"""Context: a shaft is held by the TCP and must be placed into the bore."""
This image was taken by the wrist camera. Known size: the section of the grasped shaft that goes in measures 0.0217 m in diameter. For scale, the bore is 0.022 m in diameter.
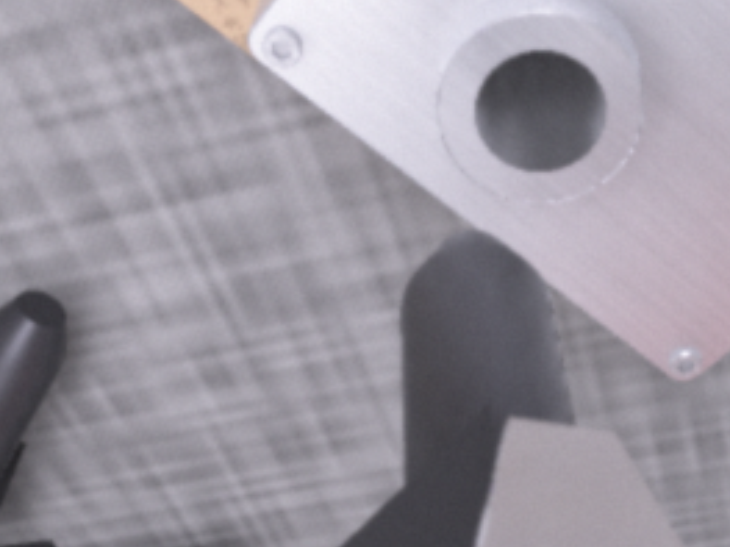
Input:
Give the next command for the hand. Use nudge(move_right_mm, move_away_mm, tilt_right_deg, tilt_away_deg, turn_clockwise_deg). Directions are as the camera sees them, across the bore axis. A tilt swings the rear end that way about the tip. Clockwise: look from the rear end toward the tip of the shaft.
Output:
nudge(10.7, -6.0, -5, 4, 0)
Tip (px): [471, 266]
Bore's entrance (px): [540, 113]
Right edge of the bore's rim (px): [606, 114]
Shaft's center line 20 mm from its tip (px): [479, 340]
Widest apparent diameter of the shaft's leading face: 81 px
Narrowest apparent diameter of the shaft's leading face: 71 px
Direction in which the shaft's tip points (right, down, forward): [-0.08, -0.66, 0.74]
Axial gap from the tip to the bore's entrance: 35.1 mm
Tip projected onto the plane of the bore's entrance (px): [476, 145]
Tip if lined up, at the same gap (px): [543, 232]
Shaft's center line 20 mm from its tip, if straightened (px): [467, 349]
